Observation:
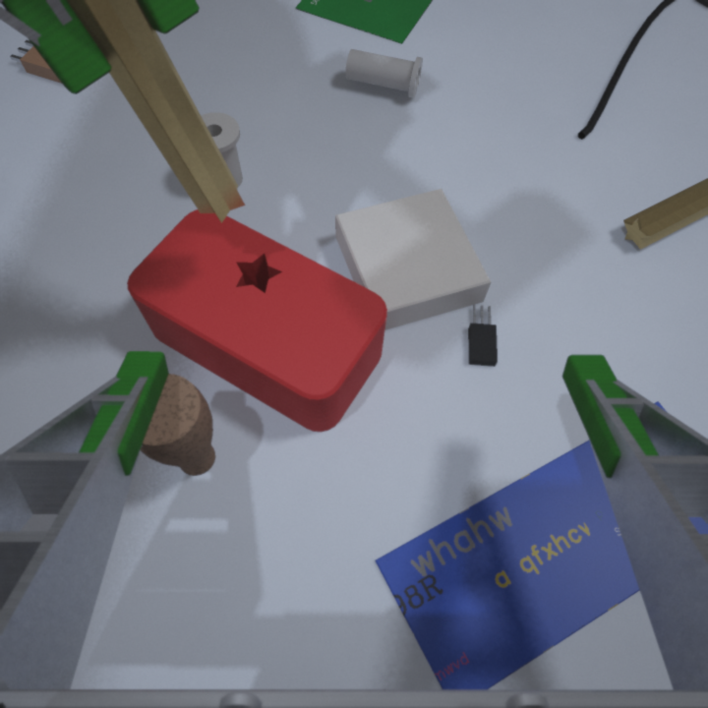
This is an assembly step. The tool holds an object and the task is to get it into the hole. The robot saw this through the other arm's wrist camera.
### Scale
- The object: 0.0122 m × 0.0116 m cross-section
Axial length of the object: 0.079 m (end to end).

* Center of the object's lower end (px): [224, 204]
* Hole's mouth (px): [256, 273]
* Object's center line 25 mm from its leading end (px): [180, 129]
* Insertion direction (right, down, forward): [-0.02, 0.46, 0.89]
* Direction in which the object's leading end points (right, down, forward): [0.20, 0.45, 0.87]
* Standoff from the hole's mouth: 25.9 mm
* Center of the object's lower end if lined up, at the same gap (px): [243, 214]
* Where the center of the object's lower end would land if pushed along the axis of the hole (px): [239, 264]

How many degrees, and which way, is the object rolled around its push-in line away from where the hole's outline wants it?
20° clockwise.

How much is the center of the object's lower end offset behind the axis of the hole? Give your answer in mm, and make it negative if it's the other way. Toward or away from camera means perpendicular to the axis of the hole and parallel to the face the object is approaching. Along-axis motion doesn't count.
4.5

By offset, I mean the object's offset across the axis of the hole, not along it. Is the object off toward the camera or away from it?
away

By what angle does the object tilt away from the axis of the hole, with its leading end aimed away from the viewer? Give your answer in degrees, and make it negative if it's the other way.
-4

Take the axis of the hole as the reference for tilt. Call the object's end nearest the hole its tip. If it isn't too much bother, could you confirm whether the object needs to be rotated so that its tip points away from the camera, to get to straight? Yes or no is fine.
Yes

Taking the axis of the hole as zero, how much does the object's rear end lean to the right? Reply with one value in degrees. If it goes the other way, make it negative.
-12

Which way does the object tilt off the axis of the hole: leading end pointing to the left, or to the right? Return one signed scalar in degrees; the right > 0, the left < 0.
12
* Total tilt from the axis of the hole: 13 degrees
